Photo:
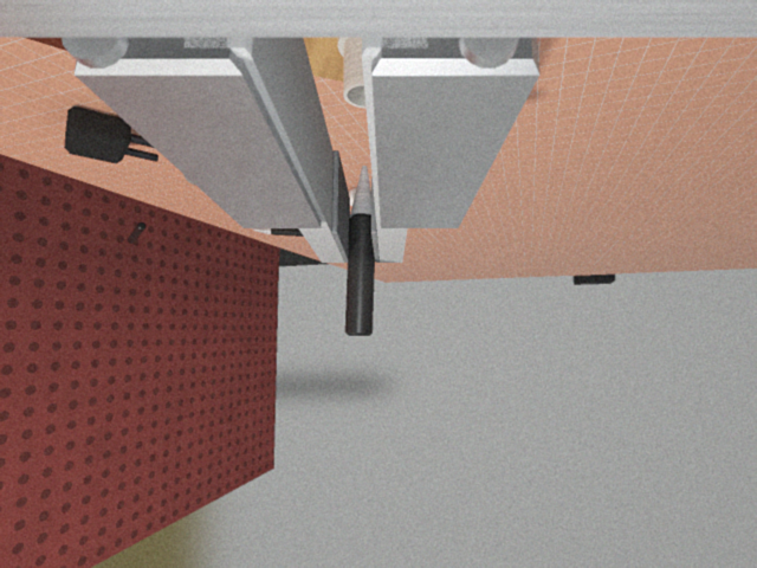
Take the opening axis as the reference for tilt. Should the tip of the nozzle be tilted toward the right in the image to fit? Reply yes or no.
no
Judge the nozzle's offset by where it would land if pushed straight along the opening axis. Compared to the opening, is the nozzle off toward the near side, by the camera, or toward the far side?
Toward the near side, 5.0 mm.
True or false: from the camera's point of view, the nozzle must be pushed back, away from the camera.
True
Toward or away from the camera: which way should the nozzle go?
Away from the camera
